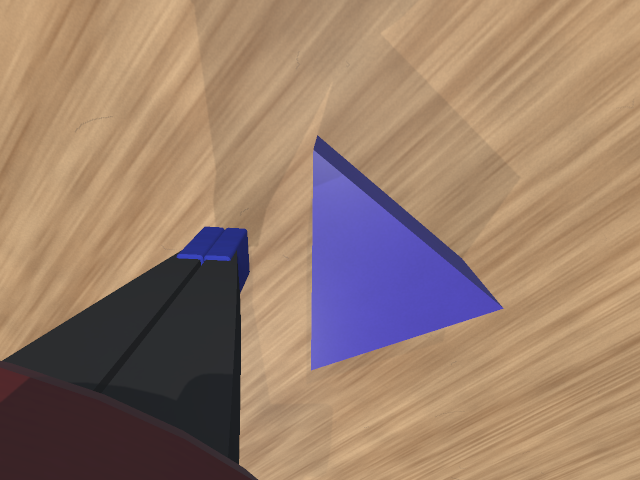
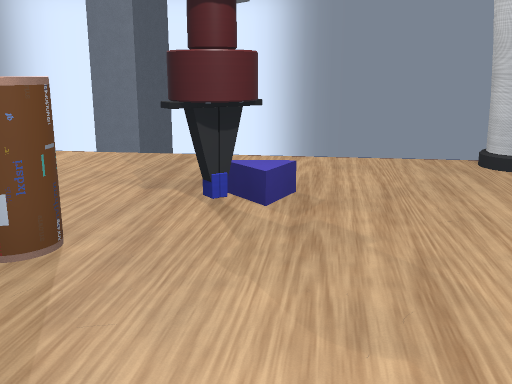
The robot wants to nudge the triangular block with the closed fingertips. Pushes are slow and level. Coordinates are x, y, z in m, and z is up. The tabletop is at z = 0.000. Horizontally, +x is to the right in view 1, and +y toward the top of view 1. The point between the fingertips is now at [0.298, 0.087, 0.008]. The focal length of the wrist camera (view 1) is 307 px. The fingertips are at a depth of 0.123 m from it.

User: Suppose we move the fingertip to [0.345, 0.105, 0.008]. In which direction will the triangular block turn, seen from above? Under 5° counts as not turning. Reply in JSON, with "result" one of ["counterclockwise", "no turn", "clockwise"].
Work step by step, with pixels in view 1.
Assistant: The push goes from [227, 250] to [345, 208].
In view 1, it goes mostly right.
The center of mass is at [370, 262]. Projected to the push's height, it's at [367, 251].
The push's line passes above the center of mass.
Pushing right, above the center of mass, turns it clockwise.
Answer: {"result": "clockwise"}

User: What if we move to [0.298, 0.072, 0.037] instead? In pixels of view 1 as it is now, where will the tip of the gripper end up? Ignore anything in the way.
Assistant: [207, 330]

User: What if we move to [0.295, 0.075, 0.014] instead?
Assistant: [219, 282]
